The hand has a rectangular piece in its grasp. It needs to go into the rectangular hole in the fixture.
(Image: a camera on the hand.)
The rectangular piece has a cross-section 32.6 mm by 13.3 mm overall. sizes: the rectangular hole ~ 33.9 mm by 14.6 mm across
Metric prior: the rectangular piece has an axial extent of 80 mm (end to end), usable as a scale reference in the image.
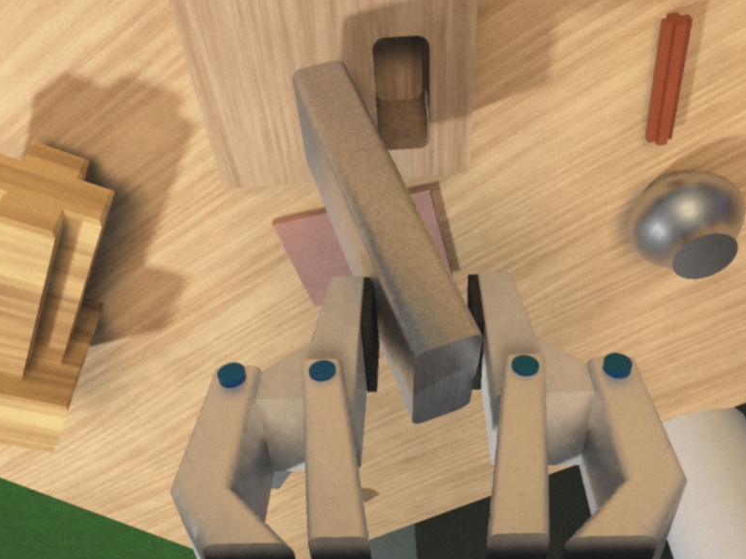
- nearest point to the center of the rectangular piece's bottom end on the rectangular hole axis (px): [405, 116]
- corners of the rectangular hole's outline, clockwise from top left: [371, 38], [429, 34], [430, 147], [379, 150]
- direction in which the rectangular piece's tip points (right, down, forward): [-0.36, -0.78, 0.52]
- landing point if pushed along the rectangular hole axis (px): [325, 97]
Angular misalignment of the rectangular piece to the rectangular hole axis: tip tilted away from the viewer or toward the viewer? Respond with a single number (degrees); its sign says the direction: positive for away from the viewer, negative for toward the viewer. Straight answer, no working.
-10
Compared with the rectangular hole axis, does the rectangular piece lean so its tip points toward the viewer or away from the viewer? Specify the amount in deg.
toward, 10°
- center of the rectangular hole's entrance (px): [402, 96]
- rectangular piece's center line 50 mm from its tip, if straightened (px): [320, 250]
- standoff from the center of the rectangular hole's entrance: 9 mm
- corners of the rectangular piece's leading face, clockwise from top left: [290, 70], [344, 58], [353, 155], [307, 167]
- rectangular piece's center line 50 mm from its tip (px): [391, 265]
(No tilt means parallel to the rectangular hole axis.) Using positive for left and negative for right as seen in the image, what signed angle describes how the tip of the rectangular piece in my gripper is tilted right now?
17°
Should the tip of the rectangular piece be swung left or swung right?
It should be swung right.
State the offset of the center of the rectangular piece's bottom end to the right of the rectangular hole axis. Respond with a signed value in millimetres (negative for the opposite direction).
-21
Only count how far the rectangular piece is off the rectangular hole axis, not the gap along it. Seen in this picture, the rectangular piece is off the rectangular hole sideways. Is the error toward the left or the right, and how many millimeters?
Toward the left, 21 mm
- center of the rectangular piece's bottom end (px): [324, 116]
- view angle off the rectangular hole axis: 31°
